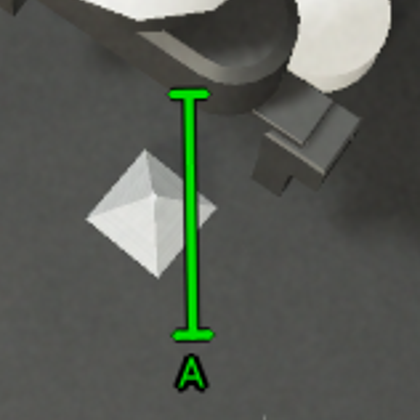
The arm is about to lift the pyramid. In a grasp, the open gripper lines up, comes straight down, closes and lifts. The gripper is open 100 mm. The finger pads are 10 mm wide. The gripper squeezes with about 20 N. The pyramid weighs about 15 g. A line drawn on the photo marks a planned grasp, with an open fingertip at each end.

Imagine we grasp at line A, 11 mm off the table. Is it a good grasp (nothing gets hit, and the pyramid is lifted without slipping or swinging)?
No
